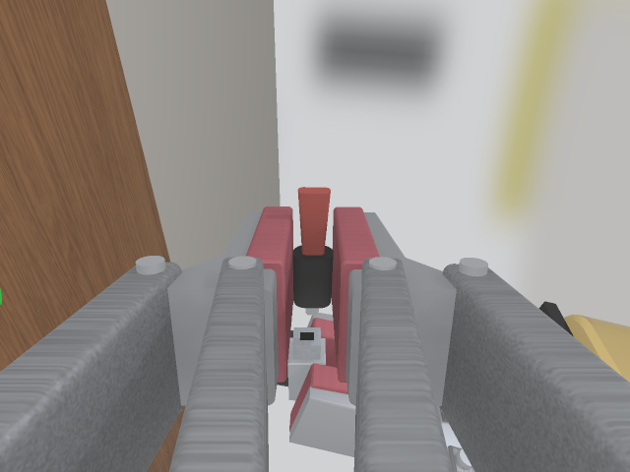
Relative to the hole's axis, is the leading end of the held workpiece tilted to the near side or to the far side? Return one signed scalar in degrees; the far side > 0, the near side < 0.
-2
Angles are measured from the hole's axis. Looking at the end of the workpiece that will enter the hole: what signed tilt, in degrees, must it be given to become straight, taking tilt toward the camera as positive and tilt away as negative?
-2°
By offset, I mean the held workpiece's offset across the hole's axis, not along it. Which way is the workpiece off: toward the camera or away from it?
Away from the camera, 3 mm.
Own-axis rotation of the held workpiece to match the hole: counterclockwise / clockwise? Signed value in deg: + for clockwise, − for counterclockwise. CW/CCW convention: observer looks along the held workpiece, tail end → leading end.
0
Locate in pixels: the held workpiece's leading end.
(312, 313)
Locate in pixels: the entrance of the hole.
(307, 336)
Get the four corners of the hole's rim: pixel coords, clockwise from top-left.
(300, 332), (313, 332), (313, 340), (299, 340)
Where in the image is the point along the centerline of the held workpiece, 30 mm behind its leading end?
(313, 222)
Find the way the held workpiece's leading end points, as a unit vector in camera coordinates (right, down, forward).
[-0.02, 0.81, 0.59]
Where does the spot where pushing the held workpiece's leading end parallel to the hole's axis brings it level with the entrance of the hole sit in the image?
(311, 328)
